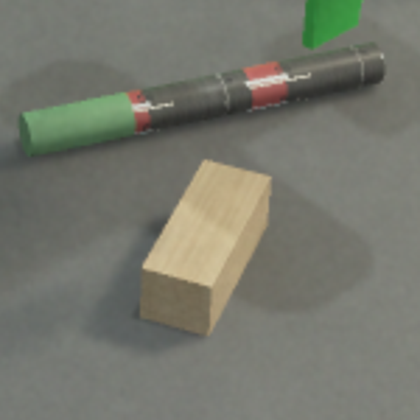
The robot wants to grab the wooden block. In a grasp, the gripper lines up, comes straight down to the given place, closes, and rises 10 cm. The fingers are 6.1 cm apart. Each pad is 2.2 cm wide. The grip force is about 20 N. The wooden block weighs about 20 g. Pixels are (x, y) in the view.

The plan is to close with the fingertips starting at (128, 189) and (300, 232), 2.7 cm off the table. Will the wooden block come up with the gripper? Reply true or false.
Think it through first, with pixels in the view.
Way in: clear.
Between the pads: nothing. They close 0.5 cm short of it.
Answer: false
